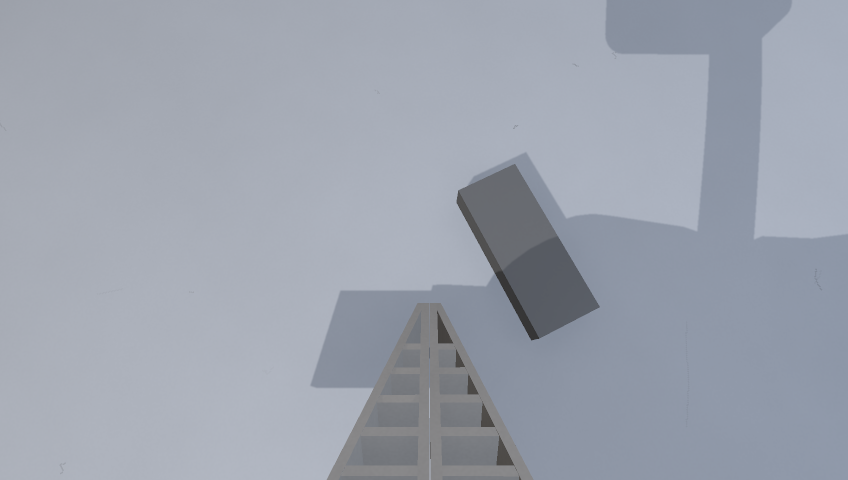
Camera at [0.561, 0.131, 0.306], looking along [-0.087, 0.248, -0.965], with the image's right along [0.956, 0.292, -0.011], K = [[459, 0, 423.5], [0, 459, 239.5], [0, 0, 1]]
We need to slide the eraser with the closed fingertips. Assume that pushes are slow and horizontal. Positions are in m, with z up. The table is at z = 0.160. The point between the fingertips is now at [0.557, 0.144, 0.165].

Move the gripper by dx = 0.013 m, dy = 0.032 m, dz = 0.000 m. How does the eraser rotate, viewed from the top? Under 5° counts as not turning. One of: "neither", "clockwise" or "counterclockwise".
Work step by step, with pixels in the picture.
The push goes from [429, 318] to [498, 232].
In the picture, it goes mostly up.
The center of mass is at [523, 250].
The push's line passes left of the center of mass.
Pushing up, left of the center of mass, turns it clockwise.
Answer: clockwise
